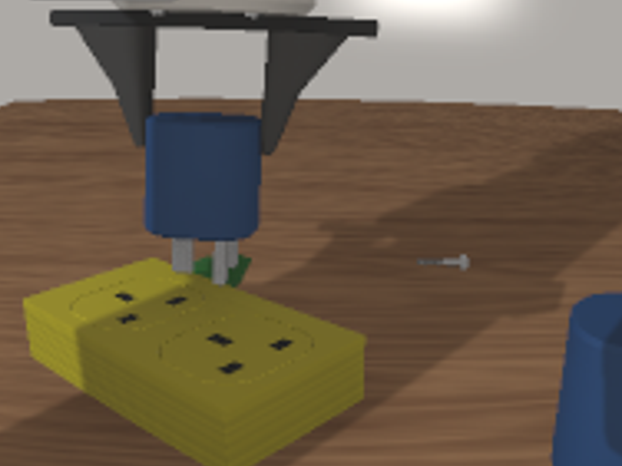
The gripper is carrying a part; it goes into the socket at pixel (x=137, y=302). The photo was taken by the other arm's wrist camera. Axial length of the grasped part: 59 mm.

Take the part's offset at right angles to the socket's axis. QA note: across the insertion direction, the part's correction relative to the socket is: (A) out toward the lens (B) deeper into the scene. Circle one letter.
A
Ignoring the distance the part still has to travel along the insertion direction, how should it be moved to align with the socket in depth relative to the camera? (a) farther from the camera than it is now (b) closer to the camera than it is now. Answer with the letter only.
b
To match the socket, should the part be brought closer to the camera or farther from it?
Closer
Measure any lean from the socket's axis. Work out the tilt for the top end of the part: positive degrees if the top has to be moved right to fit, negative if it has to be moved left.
-3°
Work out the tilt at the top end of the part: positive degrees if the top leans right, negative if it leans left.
+3°
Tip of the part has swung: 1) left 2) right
1
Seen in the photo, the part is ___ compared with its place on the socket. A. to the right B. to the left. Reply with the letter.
A
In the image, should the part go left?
Yes
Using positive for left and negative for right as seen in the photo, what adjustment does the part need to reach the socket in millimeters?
+25.0 mm
